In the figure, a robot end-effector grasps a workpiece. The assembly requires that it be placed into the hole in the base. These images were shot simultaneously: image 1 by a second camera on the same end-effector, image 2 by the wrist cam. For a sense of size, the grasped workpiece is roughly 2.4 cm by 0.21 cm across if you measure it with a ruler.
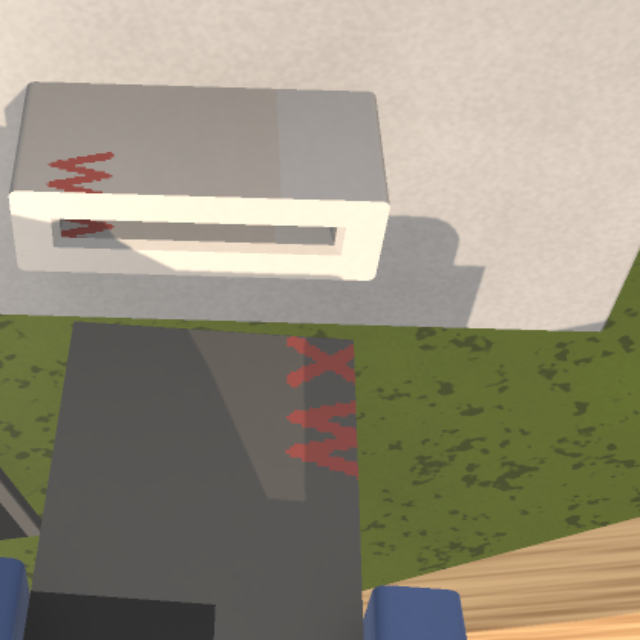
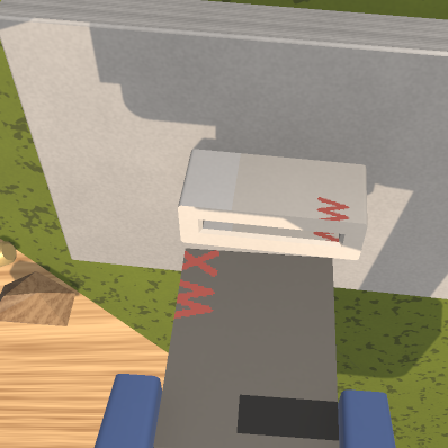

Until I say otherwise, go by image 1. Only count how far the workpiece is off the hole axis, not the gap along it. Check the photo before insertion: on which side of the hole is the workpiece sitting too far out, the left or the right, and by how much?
The right, 1.4 mm
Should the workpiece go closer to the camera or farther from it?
Closer
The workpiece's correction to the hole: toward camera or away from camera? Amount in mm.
Toward camera, 3.9 mm.
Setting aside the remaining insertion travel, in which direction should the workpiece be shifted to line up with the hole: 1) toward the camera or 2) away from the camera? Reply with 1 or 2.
1
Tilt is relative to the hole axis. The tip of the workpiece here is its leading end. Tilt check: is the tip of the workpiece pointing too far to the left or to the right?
right
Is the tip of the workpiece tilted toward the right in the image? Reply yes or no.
yes
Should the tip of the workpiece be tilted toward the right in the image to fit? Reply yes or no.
no
